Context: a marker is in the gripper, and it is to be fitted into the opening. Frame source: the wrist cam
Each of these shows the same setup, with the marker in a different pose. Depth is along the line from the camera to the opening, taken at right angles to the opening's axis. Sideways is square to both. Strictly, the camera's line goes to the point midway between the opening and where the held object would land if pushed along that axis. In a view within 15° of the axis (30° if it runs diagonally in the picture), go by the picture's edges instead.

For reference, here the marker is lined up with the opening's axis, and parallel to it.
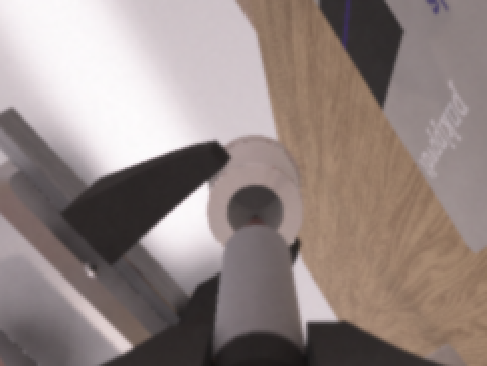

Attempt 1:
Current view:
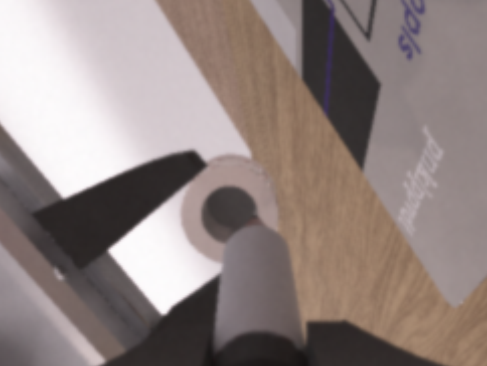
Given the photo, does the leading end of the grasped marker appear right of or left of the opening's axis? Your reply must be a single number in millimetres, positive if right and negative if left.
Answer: +7.2
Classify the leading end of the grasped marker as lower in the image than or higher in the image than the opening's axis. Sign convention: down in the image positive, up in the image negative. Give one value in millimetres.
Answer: +0.3
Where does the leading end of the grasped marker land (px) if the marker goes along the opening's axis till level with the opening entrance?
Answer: (255, 216)

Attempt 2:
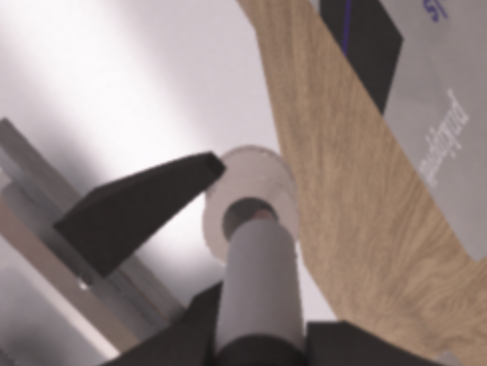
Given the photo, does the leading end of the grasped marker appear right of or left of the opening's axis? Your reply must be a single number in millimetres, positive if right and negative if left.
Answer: +3.5
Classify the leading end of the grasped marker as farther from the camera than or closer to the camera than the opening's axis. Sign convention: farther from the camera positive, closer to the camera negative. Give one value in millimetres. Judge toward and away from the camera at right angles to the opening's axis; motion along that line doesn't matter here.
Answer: -5.0
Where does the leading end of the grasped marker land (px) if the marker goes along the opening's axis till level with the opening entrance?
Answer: (262, 207)

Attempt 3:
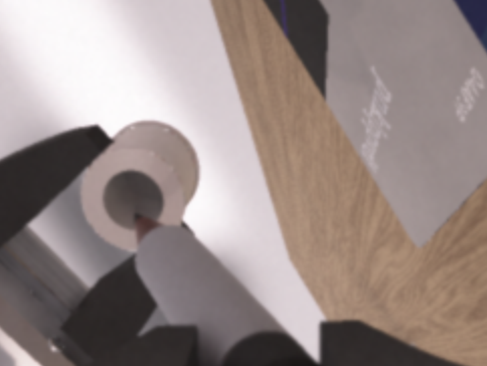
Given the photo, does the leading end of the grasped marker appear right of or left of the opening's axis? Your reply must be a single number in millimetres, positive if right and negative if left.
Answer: +2.6
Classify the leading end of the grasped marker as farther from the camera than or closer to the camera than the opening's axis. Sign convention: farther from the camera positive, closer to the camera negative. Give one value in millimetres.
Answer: +3.0
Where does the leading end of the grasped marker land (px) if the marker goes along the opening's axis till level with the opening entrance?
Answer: (136, 215)

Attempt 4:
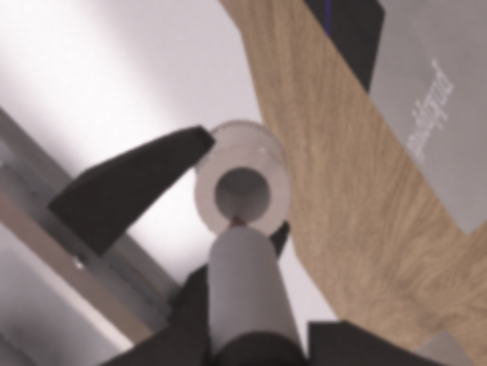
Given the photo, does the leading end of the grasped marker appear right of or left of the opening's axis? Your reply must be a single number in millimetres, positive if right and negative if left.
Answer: -2.0
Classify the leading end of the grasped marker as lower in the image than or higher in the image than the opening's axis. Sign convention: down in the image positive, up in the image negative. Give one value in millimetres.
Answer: +4.8
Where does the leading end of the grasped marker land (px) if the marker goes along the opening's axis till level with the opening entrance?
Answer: (235, 213)

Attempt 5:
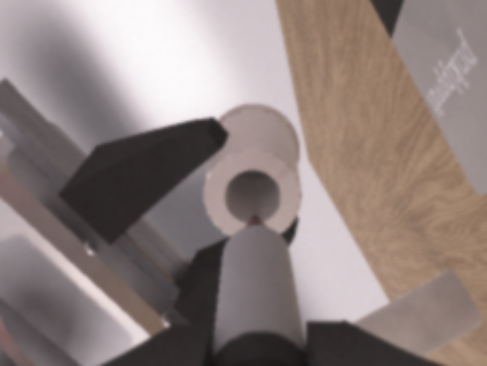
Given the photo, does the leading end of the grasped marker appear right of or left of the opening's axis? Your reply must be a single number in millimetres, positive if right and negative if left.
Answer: +0.8
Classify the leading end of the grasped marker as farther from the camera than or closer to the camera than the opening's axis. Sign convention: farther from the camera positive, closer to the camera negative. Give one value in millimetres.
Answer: +2.6
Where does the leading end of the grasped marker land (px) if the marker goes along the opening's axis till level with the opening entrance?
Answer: (255, 206)

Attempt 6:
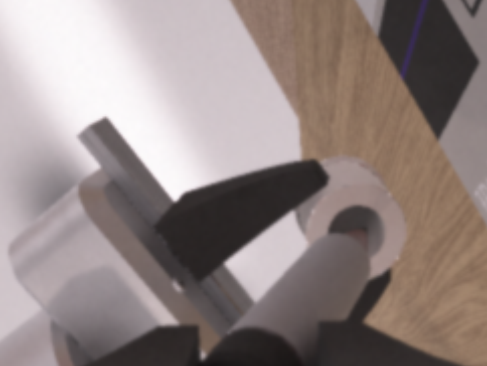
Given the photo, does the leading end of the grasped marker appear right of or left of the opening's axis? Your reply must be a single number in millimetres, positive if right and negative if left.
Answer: +2.6
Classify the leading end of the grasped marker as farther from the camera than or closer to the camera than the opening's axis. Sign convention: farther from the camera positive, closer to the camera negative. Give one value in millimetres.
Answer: -0.5
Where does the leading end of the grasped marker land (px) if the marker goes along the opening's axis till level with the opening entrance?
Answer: (363, 228)

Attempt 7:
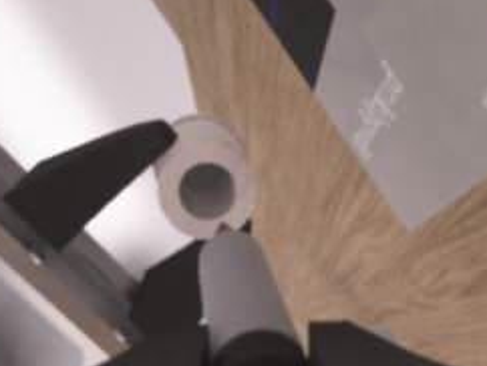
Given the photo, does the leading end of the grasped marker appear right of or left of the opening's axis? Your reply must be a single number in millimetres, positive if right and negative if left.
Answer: +1.7
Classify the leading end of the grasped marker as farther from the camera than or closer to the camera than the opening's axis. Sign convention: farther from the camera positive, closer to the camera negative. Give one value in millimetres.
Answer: +8.5
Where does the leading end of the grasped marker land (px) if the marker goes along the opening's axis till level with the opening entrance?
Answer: (221, 218)
